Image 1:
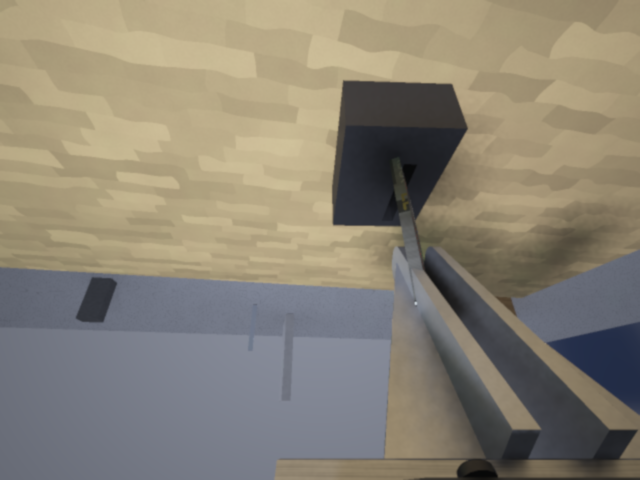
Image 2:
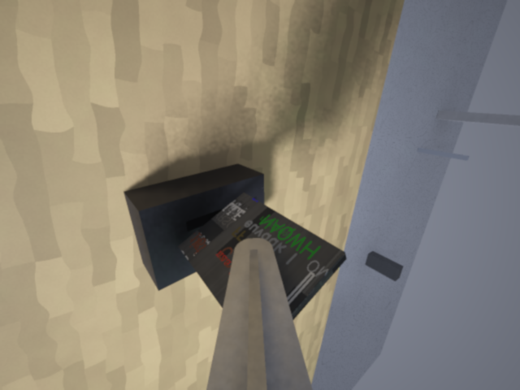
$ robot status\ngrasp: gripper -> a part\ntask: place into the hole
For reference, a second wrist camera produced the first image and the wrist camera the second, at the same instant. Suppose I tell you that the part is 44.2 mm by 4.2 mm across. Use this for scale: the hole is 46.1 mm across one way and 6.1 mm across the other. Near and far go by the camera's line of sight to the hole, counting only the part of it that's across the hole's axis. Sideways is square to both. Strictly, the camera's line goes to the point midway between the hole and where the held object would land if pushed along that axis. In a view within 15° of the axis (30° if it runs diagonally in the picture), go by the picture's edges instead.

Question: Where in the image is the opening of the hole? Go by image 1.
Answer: x=397, y=196

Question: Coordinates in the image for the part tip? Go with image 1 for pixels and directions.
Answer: x=403, y=190

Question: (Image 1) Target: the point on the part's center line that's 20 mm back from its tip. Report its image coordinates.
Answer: x=410, y=225

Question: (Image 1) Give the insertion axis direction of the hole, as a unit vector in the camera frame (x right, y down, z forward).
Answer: [0.00, -0.87, 0.49]

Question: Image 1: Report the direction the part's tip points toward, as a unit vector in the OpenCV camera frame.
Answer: [-0.01, -0.84, 0.54]

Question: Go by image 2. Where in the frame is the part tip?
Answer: x=214, y=220

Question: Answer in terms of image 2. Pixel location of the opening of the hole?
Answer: x=225, y=212

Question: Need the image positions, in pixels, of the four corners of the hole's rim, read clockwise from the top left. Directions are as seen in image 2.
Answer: x=185, y=221, x=256, y=196, x=256, y=205, x=187, y=231

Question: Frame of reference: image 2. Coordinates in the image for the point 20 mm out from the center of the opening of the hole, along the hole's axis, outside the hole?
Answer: x=246, y=227

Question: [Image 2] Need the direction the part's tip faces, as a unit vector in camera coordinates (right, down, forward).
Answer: [-0.60, -0.32, 0.73]

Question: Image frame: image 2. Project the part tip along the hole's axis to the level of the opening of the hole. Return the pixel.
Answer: x=211, y=217

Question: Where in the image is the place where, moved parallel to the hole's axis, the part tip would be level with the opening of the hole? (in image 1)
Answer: x=402, y=184

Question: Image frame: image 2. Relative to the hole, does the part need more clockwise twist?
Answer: Yes.

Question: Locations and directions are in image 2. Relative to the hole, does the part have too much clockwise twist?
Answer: No.

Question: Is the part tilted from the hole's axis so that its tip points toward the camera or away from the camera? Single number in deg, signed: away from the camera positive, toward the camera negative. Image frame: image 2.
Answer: 2.0

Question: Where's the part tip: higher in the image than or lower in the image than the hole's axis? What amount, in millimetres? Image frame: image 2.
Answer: 6.8 mm lower

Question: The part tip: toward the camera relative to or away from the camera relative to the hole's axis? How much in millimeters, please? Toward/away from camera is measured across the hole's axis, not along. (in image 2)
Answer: 5.7 mm toward

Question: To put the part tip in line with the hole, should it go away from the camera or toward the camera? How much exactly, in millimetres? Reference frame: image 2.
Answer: 5.7 mm away

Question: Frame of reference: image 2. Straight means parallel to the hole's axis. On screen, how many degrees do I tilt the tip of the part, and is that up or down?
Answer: 2.1°, down

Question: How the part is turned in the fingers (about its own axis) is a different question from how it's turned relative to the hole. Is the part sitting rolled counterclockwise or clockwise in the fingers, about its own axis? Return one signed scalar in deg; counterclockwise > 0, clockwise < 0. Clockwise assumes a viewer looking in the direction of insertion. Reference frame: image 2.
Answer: 22.6

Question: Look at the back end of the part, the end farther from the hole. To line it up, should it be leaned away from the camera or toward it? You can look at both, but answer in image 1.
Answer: Away
